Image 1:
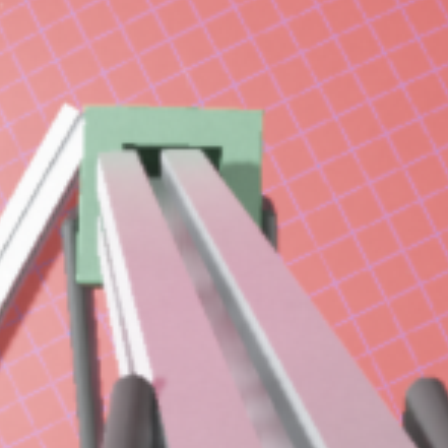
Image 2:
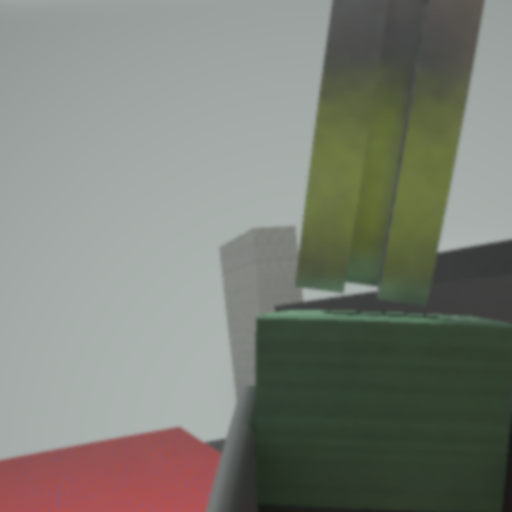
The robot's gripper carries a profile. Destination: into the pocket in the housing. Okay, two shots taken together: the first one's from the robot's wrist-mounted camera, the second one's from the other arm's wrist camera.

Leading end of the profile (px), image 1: (148, 200)
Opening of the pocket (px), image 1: (170, 194)
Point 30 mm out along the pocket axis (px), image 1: (165, 164)
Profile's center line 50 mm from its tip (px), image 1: (189, 301)
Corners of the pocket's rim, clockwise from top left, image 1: (121, 143), (223, 146), (219, 246), (118, 243)
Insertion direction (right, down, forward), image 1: [-0.02, -0.11, 0.99]
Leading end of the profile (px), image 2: (361, 276)
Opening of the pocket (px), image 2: (384, 314)
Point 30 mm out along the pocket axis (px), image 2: (389, 86)
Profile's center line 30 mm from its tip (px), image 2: (400, 33)
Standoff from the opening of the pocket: 5 mm
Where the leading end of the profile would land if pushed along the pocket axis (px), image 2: (360, 314)
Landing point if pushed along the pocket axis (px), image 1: (149, 204)

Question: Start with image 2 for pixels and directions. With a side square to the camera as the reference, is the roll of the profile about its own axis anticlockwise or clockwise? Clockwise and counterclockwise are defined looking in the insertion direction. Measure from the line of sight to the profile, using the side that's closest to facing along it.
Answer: Anticlockwise

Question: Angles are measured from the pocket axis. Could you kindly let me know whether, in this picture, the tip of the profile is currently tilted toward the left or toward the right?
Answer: The tip is tilted toward the left.

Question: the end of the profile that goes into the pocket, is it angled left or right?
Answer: left

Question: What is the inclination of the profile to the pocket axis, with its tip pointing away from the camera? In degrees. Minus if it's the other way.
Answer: 19.4

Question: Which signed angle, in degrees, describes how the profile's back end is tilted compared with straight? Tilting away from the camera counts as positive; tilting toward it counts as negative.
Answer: -19.4°

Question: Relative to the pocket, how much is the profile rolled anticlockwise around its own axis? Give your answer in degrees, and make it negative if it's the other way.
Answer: 3.0

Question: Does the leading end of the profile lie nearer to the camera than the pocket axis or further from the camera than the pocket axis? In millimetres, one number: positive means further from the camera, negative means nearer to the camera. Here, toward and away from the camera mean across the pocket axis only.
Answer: -2

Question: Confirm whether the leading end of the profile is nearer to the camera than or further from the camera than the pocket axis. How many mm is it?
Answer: Nearer, 2 mm
